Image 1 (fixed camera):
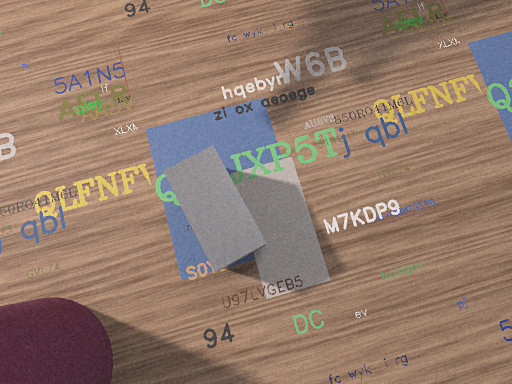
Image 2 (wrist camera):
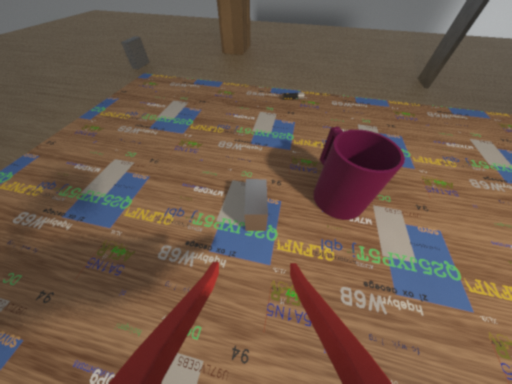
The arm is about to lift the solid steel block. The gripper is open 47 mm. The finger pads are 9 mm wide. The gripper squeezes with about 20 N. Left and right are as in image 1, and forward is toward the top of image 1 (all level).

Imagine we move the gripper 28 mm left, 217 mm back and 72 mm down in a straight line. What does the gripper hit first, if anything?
The mug
